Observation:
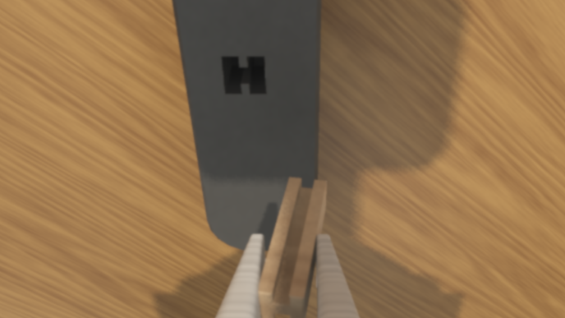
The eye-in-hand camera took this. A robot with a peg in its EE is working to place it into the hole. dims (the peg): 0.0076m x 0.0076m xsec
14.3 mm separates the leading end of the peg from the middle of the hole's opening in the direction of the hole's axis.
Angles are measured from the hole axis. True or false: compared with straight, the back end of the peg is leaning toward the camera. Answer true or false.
false

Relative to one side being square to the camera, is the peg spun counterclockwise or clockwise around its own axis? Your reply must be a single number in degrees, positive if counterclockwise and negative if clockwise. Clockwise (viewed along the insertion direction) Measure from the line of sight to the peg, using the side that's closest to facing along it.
10

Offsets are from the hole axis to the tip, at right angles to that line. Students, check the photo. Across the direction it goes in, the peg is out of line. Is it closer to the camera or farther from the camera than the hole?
Farther

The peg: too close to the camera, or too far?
Too far

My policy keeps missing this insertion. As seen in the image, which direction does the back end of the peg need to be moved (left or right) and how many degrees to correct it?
Right, 9 degrees
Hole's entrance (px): (244, 75)
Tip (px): (308, 192)
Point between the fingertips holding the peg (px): (290, 248)
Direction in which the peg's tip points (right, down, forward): [0.16, -0.61, 0.77]
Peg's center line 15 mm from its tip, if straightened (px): (308, 246)
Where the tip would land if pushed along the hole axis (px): (307, 150)
